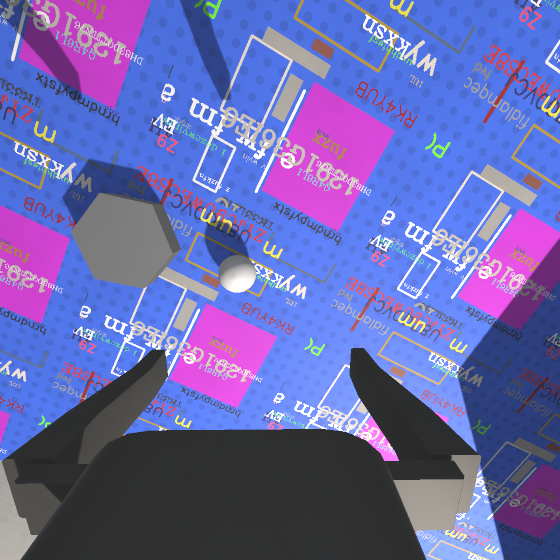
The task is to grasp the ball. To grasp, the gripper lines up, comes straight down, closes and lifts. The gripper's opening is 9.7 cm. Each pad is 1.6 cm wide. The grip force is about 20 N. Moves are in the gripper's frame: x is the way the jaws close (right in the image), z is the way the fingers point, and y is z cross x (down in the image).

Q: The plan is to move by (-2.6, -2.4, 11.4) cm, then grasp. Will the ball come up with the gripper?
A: Yes.

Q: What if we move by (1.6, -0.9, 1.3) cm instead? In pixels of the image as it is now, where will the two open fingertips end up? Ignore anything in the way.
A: (201, 337) and (373, 336)

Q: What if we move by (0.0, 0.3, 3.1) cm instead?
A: (185, 341) and (338, 340)
